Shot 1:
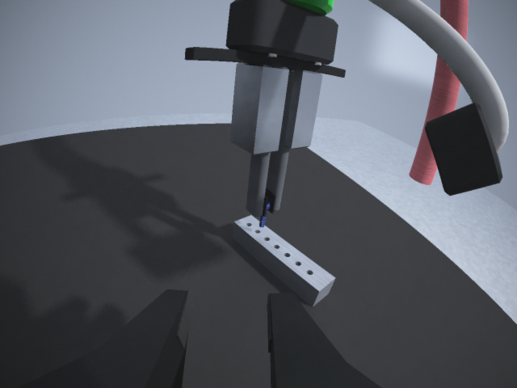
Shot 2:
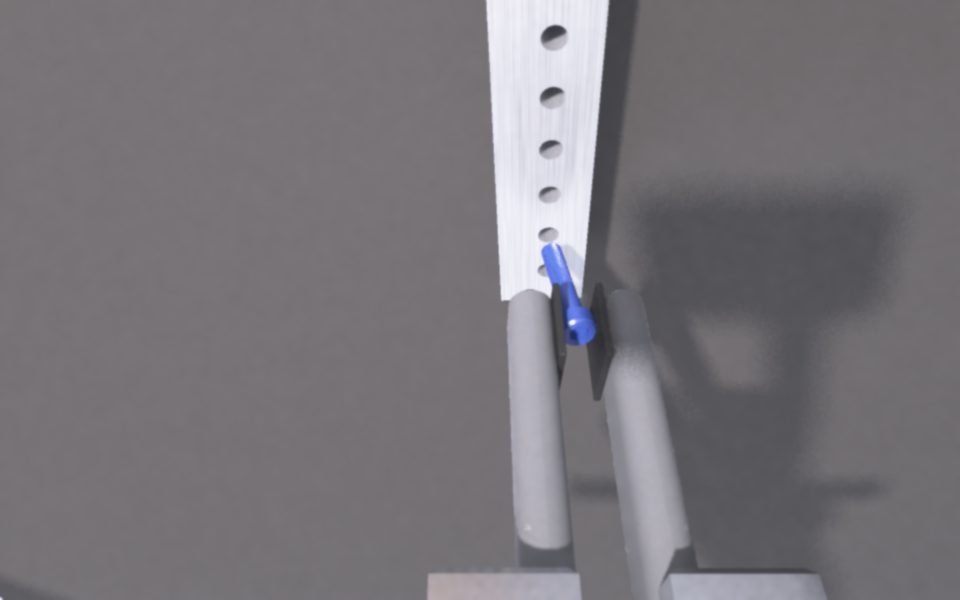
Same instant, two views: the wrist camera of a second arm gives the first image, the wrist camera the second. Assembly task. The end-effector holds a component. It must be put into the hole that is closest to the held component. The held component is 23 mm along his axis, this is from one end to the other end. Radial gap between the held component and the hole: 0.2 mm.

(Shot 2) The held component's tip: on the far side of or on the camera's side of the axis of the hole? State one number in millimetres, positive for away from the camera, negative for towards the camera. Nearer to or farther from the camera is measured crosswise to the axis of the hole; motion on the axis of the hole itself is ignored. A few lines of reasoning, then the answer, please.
Shot 2: tip at (550, 250), hole at (548, 234)
Shot 1: tip at (261, 225), hole at (257, 231)
Let g be the gap along the axis, d the offset away from shot 2's camera, and s the offset to the right in shot 2
s ≈ 0.2 mm
In shot 2 it looks 3.0 mm out along the axis: 0.71 g + 0.71 d = 3.0
In shot 1 it looks 2.4 mm across the axis (right is positive): -0.77 d - 0.64 s = 2.4
Solving: g = 7.5 mm, d = -3.3 mm
Answer: -3.3

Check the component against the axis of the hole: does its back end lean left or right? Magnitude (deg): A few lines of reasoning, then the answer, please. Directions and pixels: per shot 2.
Tip at (550, 250)
20 mm back along its center line: (574, 321)
If it were straight, that would be at (559, 334)
The difference has a component of 16.9 px right
At about 5.94 px/mm, that's 16.9 / 5.94 = 2.8 mm
Its back end leans asin(2.8 / 20) = 8° that way, so its tip points left
Answer: right, 8 deg

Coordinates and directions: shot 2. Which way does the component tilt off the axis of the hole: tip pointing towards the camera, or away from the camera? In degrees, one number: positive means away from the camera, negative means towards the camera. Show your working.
Tip at (550, 250)
20 mm back along its center line: (574, 321)
If it were straight, that would be at (559, 334)
The difference has a component of 10.0 px towards the camera
At about 3.57 px/mm, that's 10.0 / 3.57 = 2.8 mm
Its back end leans asin(2.8 / 20) = 8° that way, so its tip points away from the camera
Answer: +8
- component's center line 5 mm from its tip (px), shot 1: (262, 221)
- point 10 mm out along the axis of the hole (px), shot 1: (259, 220)
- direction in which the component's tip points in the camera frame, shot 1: [-0.11, 0.75, 0.65]
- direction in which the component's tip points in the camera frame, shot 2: [-0.12, -0.65, 0.75]
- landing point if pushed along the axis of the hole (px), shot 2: (548, 223)
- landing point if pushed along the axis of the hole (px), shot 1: (260, 233)

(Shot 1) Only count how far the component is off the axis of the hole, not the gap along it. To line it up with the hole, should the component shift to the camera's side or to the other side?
the other side

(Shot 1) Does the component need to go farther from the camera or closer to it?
Farther from the camera, by 2.2 mm.

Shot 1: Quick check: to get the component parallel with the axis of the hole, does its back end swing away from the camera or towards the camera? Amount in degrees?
away, 11 deg

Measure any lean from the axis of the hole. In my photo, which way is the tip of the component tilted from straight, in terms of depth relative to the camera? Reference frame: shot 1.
Away from the camera
